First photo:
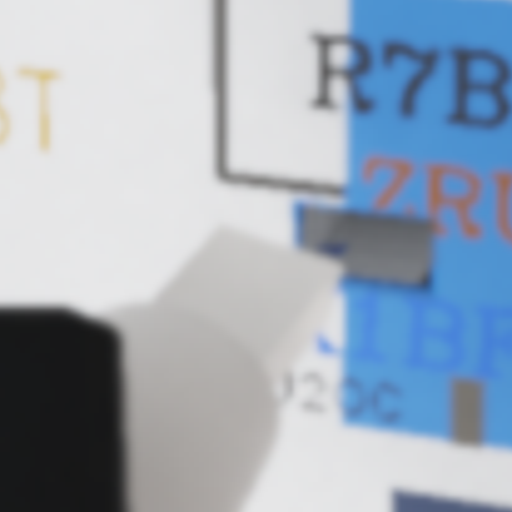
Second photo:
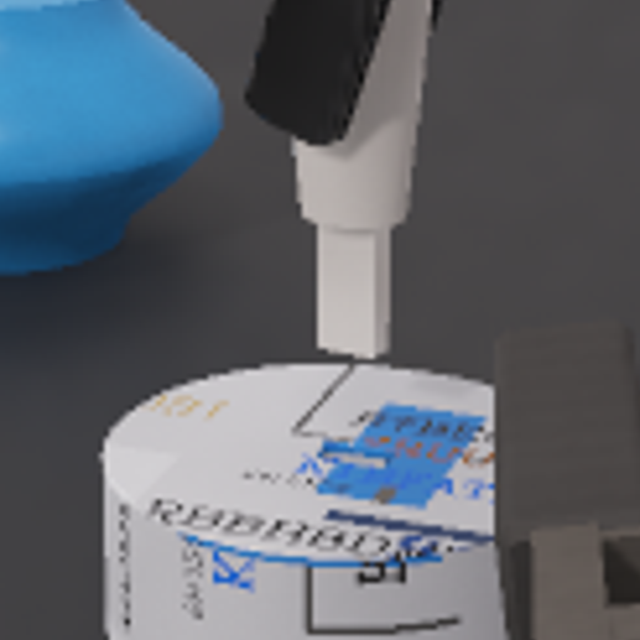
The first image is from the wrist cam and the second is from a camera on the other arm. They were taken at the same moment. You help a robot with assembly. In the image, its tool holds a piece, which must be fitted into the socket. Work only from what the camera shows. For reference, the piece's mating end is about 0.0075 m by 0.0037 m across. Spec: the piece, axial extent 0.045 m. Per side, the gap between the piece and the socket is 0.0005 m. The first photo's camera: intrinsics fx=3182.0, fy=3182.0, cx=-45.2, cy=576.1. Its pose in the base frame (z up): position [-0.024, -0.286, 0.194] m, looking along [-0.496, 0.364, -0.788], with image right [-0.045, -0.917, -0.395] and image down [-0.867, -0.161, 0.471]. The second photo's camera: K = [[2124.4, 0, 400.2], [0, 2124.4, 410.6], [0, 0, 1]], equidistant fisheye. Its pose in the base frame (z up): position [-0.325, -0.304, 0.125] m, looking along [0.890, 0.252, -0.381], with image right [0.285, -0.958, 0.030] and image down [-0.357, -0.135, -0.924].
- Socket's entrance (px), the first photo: [363, 250]
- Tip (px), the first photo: [275, 271]
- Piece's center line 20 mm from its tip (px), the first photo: [146, 424]
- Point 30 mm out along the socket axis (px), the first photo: [195, 472]
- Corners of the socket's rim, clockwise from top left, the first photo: [295, 204], [433, 221], [431, 295], [295, 277]
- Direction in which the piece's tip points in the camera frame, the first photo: [0.41, -0.47, 0.78]
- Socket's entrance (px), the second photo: [354, 454]
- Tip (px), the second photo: [353, 348]
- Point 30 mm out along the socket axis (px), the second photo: [360, 212]
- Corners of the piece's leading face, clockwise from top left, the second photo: [318, 348], [334, 338], [388, 349], [373, 359]
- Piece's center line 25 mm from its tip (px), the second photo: [354, 145]
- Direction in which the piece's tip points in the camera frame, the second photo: [-0.01, 0.93, 0.38]
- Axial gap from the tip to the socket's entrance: 11.9 mm
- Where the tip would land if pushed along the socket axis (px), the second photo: [351, 441]
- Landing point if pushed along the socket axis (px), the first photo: [338, 192]
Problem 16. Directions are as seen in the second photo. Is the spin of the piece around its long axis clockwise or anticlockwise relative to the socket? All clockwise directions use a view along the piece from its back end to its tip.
Clockwise
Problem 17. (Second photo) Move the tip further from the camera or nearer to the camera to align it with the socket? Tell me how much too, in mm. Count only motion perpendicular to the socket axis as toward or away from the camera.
Nearer, 3.9 mm
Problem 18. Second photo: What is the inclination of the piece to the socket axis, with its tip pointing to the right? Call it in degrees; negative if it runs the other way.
+1
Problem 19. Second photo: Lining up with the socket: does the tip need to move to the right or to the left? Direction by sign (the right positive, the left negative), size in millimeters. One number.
+0.5
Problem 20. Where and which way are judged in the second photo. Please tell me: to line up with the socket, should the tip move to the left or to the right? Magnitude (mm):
Right, 0.5 mm
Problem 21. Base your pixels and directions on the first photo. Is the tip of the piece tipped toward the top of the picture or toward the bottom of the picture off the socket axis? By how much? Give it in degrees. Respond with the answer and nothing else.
0°
